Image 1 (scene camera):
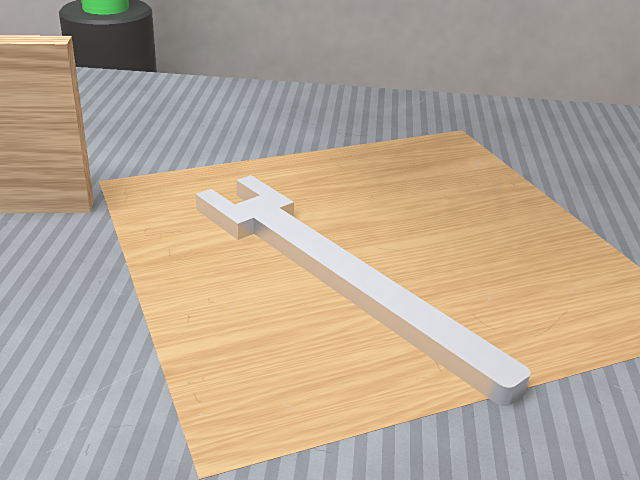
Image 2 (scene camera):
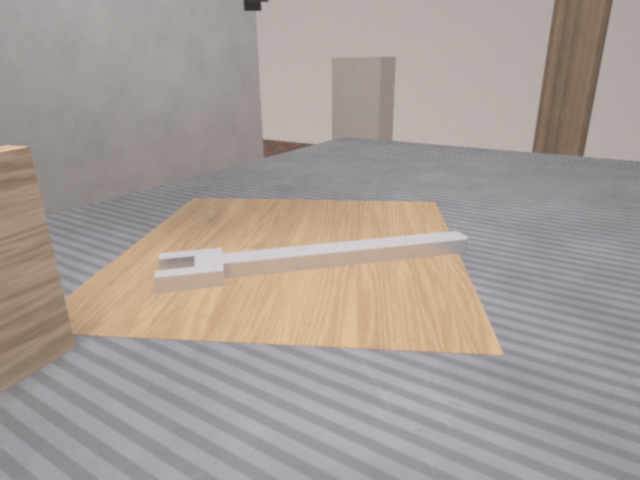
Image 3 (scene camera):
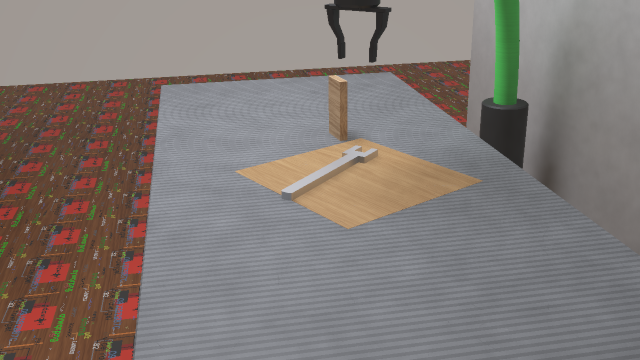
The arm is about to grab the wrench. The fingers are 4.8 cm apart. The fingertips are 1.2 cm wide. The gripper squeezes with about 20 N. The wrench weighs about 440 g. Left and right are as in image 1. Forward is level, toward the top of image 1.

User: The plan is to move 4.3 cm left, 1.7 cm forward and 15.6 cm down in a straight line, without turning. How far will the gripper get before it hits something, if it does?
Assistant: All the way
